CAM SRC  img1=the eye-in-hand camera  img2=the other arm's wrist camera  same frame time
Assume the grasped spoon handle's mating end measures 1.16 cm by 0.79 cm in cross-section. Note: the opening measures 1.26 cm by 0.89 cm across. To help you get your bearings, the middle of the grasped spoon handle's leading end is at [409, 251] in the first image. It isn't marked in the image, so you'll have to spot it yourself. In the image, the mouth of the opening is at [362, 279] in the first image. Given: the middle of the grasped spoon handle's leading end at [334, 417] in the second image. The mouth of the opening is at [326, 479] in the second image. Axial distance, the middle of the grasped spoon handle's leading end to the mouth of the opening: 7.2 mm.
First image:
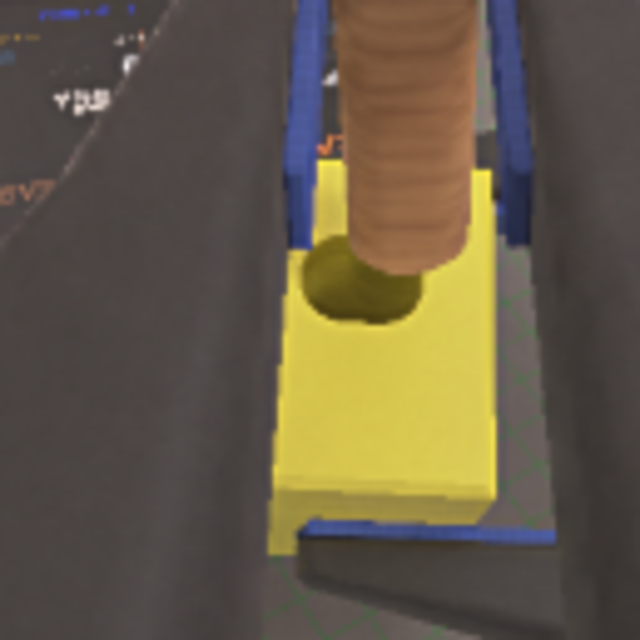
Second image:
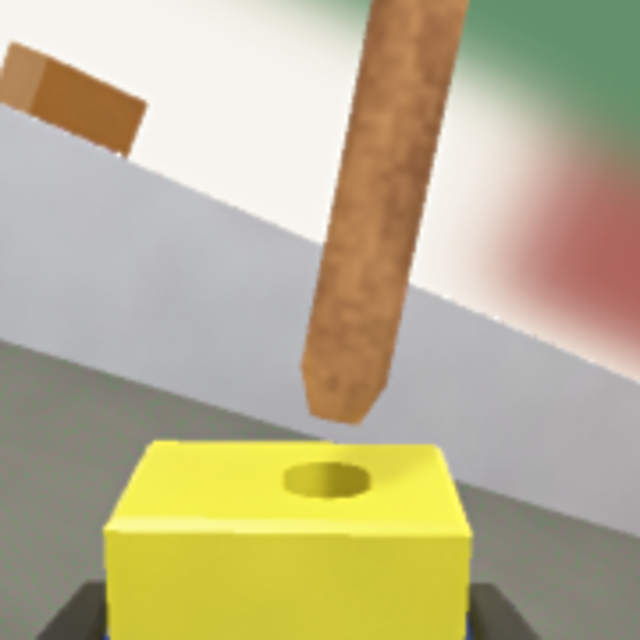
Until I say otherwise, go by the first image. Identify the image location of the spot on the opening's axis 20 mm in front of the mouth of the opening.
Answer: [383, 208]

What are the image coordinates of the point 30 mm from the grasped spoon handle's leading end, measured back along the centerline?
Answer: [407, 69]

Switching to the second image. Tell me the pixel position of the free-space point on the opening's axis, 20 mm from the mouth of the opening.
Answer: [330, 272]

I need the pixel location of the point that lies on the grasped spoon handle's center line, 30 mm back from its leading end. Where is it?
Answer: [402, 80]

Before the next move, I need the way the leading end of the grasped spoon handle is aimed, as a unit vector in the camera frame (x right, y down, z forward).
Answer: [-0.18, 0.95, 0.24]

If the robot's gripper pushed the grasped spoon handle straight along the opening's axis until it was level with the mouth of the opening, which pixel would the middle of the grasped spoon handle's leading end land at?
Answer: [332, 491]

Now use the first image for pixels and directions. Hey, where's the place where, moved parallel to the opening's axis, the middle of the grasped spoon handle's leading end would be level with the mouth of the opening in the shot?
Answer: [400, 275]

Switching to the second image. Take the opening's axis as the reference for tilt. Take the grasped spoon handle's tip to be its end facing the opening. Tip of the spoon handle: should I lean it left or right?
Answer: Right.

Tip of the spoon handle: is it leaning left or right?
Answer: Left.

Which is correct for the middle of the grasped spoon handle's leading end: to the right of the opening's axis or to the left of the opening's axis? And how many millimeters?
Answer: Right, 1 mm

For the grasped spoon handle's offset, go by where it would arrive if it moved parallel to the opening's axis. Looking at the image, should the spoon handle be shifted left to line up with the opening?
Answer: Yes

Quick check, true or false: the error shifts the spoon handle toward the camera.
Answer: True

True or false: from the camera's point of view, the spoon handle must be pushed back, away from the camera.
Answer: True

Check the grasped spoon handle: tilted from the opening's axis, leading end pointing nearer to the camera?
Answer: Yes

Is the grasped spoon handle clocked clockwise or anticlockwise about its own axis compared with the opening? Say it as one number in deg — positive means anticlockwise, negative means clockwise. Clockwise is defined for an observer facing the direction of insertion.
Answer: +4
